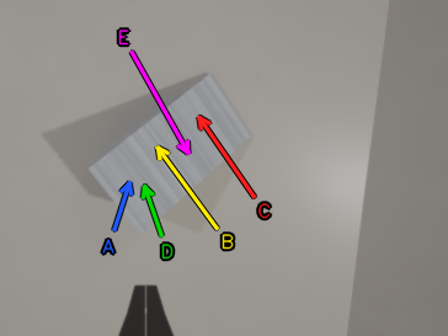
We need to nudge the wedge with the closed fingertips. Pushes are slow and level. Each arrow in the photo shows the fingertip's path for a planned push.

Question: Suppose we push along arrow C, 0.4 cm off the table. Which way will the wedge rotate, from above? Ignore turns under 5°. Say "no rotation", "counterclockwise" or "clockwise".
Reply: counterclockwise
